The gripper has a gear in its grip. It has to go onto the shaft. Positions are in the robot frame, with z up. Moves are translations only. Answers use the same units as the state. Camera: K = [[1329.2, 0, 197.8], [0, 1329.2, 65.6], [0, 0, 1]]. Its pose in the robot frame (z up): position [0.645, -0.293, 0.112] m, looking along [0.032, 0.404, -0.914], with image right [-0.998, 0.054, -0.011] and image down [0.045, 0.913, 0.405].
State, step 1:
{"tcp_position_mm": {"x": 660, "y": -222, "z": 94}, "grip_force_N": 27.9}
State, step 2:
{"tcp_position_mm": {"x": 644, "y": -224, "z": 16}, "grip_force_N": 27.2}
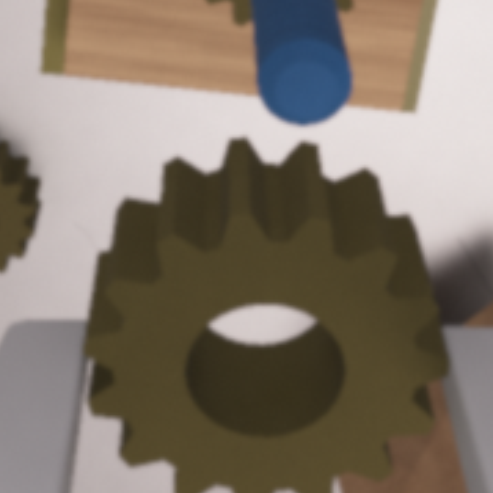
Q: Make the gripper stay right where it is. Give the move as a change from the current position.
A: {"x": 0, "y": 0, "z": 0}
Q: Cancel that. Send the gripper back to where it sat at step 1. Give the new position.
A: {"x": 660, "y": -222, "z": 94}
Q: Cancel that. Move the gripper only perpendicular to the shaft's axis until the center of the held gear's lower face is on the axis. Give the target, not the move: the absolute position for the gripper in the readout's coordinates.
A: {"x": 637, "y": -226, "z": 16}
